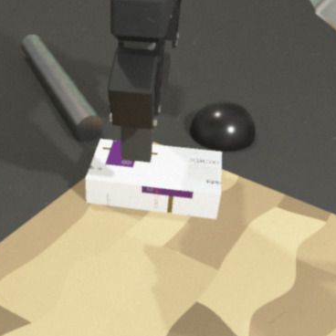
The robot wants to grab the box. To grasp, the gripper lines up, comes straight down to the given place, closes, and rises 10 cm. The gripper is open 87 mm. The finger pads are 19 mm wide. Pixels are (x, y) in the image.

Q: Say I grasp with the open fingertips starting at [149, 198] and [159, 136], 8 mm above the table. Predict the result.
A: A finger hits the box on the way in.
